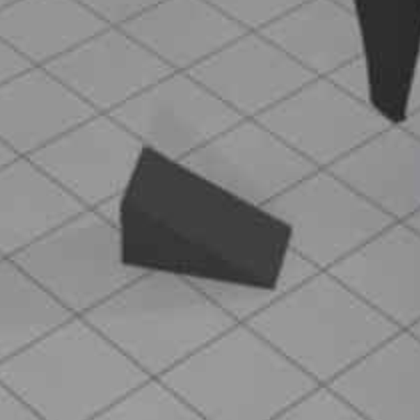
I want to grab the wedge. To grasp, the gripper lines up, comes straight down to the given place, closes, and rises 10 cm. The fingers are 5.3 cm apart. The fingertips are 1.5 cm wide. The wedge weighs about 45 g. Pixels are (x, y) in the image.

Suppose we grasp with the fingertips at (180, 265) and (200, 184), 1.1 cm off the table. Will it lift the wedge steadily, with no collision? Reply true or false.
true
